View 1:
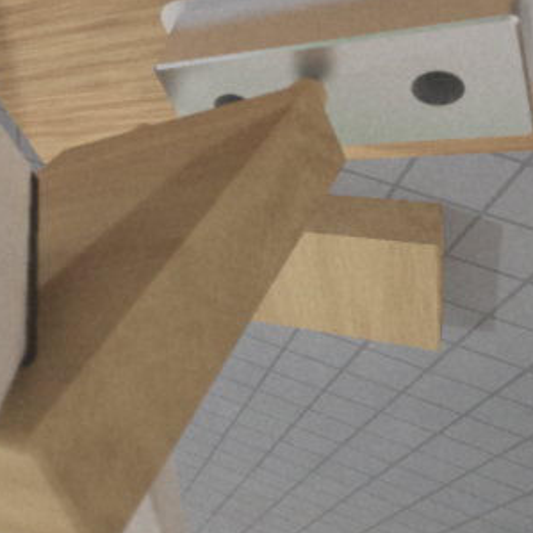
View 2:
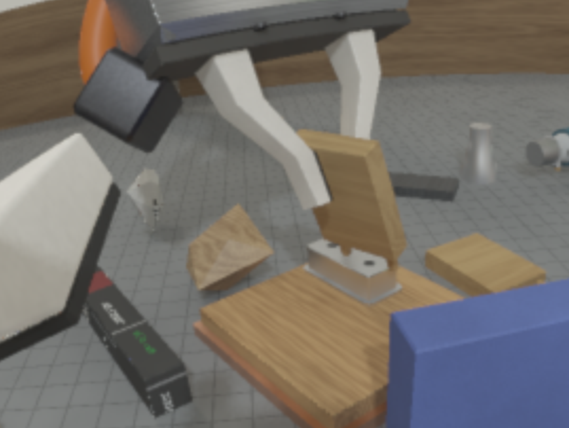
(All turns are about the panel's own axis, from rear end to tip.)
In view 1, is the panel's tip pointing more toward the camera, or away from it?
Away

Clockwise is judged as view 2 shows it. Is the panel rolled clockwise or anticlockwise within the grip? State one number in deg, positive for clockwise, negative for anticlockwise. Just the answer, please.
-12
